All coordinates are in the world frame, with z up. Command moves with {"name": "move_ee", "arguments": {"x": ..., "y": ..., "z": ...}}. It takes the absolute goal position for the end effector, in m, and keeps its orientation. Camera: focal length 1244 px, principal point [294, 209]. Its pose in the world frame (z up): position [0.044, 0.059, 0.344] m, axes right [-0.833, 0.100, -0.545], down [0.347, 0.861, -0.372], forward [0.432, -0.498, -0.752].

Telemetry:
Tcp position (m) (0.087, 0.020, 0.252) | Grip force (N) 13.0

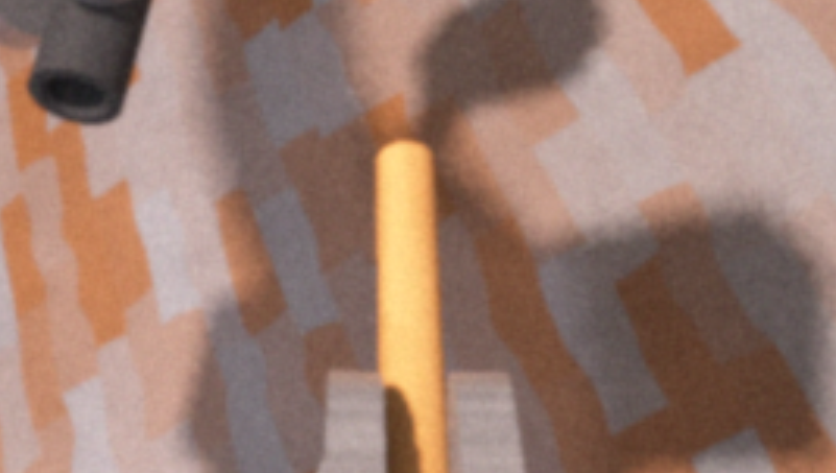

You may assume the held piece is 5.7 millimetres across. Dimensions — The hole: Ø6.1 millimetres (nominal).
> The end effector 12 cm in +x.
{"name": "move_ee", "arguments": {"x": 0.207, "y": 0.020, "z": 0.252}}
